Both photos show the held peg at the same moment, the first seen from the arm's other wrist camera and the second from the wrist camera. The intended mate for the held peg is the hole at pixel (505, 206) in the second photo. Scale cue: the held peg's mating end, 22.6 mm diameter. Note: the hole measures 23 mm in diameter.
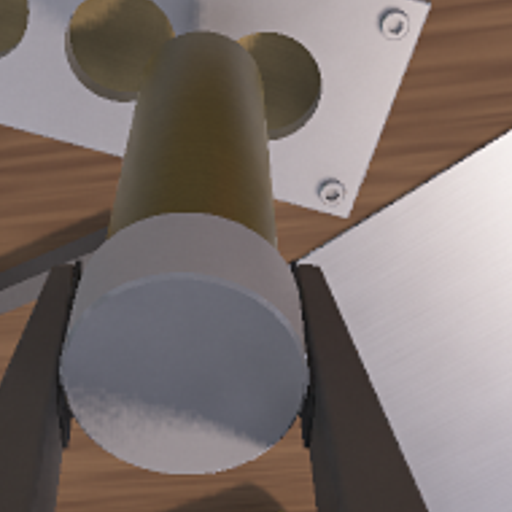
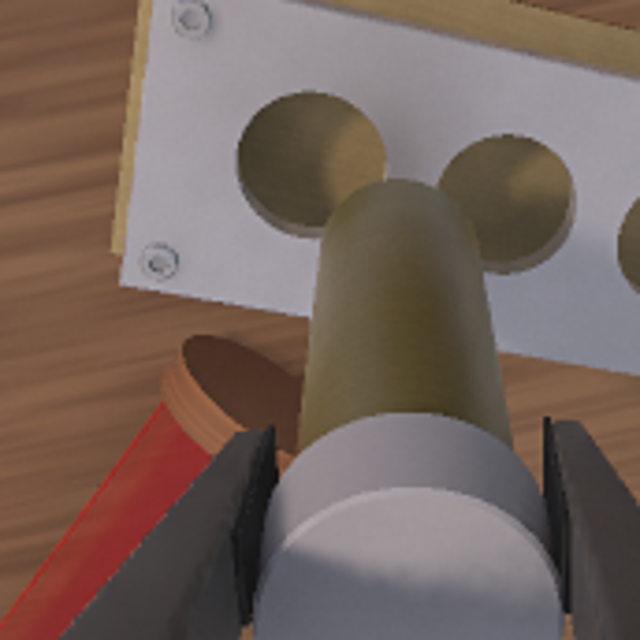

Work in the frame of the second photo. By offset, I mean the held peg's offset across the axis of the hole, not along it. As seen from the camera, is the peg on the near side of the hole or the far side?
near
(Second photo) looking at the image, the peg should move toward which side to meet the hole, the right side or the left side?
the right side
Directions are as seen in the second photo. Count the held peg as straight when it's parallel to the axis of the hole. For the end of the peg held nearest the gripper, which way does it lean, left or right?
left
